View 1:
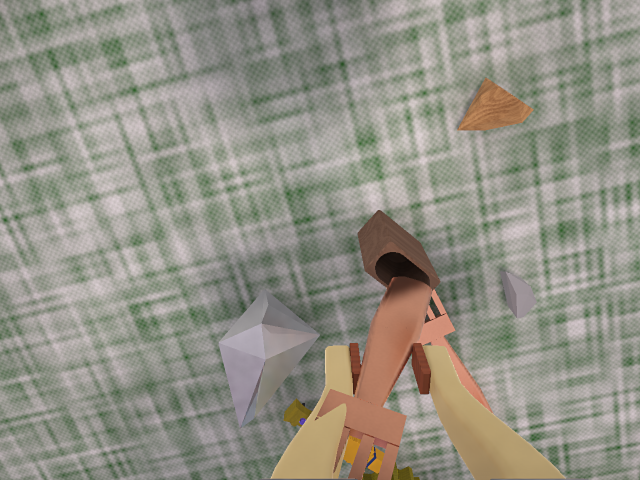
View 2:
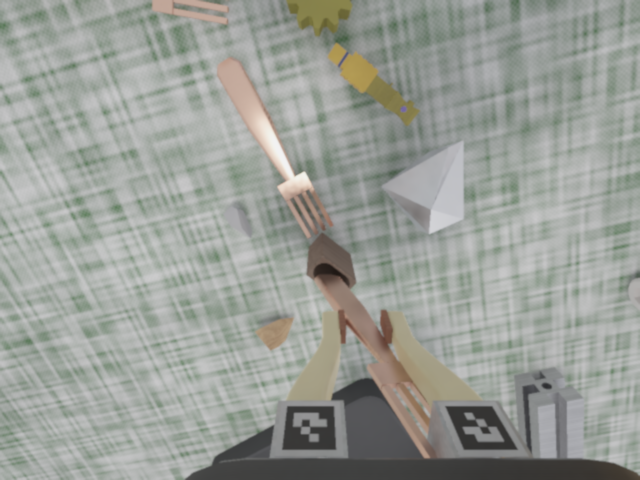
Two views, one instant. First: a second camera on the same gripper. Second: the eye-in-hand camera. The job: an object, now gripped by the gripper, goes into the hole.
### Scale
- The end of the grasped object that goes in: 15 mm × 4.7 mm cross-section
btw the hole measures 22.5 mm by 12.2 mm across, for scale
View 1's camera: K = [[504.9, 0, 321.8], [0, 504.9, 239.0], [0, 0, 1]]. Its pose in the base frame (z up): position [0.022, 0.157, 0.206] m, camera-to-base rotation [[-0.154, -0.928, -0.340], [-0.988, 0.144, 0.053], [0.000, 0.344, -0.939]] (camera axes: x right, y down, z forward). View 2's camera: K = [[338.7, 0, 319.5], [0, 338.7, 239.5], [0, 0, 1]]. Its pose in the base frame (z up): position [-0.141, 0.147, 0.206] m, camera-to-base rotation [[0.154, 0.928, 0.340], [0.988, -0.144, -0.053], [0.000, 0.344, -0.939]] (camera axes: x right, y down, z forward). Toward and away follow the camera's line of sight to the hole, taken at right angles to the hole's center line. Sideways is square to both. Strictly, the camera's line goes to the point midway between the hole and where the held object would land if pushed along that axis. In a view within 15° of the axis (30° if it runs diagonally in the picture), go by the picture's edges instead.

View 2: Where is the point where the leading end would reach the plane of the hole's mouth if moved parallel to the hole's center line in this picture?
(325, 275)
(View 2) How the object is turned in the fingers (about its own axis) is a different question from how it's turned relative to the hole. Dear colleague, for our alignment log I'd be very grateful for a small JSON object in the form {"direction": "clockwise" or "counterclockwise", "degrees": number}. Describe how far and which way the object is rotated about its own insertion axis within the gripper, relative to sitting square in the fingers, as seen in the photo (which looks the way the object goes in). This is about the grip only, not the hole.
{"direction": "clockwise", "degrees": 10}
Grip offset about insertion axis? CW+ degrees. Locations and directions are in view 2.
+10°
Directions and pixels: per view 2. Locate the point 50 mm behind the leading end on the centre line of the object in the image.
(364, 329)
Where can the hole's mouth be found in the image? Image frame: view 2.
(331, 278)
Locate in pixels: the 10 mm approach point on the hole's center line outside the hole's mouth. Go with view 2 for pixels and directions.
(332, 287)
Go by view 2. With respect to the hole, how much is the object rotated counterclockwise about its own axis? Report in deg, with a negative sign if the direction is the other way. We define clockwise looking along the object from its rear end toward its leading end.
30
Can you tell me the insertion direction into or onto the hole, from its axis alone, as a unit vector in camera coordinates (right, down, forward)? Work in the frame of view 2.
[0.00, -0.34, 0.94]
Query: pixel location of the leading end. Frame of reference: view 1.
(412, 282)
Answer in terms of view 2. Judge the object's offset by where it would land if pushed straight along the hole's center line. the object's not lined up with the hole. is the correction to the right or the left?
to the right
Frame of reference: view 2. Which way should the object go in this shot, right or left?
It should go right.
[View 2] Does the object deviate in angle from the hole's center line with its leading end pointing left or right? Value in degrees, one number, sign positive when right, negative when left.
-18
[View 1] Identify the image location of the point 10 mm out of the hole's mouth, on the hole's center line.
(407, 288)
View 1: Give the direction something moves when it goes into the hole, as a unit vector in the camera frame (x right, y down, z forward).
[0.00, -0.34, 0.94]
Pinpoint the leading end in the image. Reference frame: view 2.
(325, 276)
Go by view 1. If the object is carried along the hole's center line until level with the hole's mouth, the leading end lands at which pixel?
(412, 280)
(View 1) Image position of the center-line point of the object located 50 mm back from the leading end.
(385, 356)
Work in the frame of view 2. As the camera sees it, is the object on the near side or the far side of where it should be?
the near side
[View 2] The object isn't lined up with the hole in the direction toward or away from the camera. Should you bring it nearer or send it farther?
Farther
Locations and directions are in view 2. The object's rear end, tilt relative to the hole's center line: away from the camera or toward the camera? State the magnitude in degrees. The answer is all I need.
Away, 1°
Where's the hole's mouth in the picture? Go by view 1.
(402, 276)
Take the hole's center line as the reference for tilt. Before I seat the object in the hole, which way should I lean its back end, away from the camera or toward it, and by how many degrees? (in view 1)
Away from the camera, by 7 degrees.
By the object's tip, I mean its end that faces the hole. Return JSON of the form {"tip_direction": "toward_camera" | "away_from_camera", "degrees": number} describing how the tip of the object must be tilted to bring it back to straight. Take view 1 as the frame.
{"tip_direction": "toward_camera", "degrees": 7}
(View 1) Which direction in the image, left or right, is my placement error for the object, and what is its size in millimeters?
Right, 3 mm
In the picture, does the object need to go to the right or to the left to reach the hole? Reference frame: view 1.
It needs to go to the left.
